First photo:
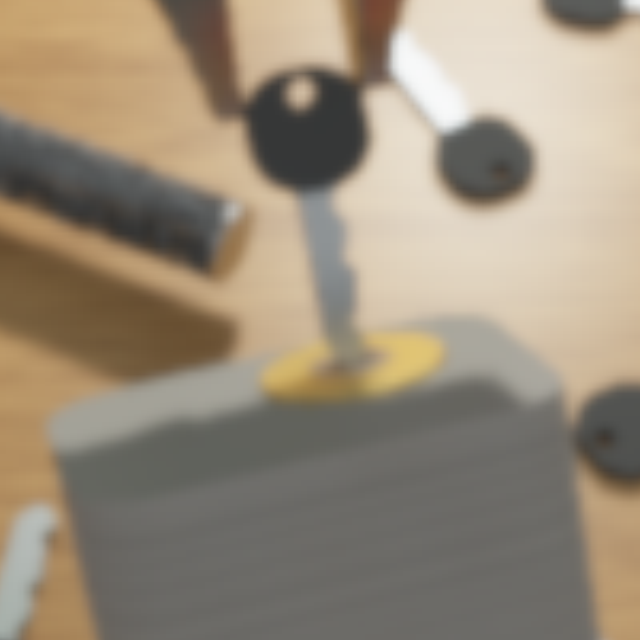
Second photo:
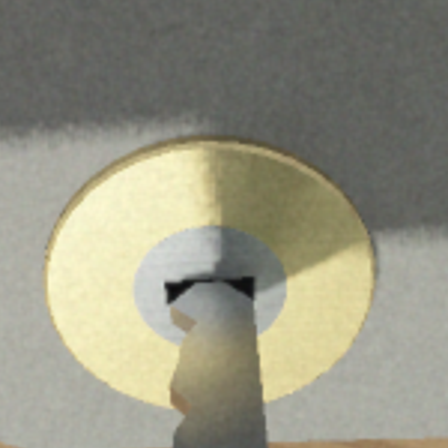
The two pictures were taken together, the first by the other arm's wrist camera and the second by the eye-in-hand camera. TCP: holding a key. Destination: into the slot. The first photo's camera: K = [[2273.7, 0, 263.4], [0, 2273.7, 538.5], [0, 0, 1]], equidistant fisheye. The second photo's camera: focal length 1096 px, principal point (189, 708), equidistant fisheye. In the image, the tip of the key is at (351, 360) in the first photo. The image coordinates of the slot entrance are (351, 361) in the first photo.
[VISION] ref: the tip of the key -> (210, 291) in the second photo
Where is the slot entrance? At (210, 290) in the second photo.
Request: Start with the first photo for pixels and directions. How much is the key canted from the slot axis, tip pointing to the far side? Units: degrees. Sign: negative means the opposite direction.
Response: 0
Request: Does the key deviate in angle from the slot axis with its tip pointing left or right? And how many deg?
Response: 0°
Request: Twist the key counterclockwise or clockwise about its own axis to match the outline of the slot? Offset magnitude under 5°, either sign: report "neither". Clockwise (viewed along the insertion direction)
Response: neither
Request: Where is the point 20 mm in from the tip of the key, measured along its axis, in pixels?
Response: (327, 233)
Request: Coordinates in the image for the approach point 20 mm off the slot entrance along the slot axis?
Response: (327, 234)
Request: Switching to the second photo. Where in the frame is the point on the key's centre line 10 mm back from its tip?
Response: (213, 364)
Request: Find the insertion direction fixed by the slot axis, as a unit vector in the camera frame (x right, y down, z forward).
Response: [-0.01, -0.83, 0.55]
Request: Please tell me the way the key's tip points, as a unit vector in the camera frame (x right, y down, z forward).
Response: [-0.02, -0.83, 0.55]
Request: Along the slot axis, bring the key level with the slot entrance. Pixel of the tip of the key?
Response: (209, 290)
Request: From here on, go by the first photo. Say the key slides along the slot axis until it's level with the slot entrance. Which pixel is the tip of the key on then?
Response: (351, 361)
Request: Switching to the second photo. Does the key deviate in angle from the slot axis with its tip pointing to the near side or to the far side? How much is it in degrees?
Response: 0°
